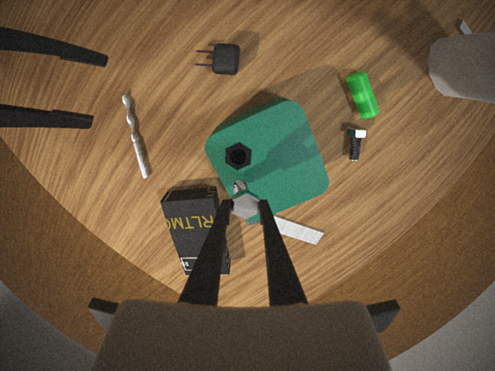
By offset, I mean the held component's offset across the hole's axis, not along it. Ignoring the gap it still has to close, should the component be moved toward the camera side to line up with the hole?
Yes

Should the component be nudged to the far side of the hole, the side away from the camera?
No

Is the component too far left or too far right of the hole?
right

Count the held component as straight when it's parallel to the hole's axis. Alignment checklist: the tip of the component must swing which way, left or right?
right

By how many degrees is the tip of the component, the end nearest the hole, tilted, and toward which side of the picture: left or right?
9° to the left

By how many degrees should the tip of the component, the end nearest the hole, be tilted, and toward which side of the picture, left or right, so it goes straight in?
9° to the right
